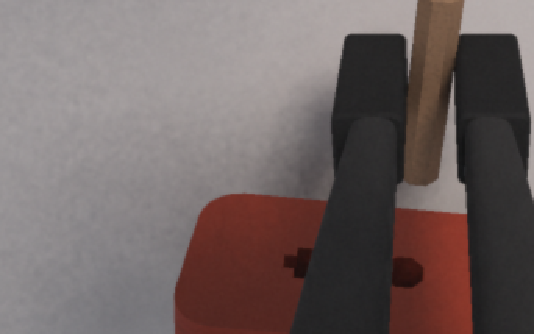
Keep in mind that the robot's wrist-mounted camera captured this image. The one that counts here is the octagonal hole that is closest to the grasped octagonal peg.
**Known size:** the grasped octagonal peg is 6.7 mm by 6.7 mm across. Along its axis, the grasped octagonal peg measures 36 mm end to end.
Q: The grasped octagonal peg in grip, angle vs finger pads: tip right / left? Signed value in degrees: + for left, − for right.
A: +6

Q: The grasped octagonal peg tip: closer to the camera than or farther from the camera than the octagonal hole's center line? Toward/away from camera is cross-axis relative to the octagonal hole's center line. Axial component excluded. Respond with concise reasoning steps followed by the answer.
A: Tip at x=417, y=173, octagonal hole at x=403, y=272
Gap along the axis ≈ 19.6 mm
Pushed straight in, it lands at x=405, y=258
Its miss has a component of 13.5 px farther from the camera
Scale that way ≈ 4.23 px/mm
Offset = 13.5 / 4.23 = 3.2 mm
So: farther

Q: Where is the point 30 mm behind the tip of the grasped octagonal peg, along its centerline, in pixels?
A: x=437, y=21

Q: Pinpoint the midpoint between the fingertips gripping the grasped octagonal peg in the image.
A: x=430, y=65

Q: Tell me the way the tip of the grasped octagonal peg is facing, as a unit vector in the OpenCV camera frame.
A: [-0.11, 0.86, 0.49]

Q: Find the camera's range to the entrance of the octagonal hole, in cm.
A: 16.4 cm

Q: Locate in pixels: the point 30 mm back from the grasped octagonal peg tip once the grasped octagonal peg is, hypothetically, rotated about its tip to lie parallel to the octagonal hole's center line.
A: x=440, y=20
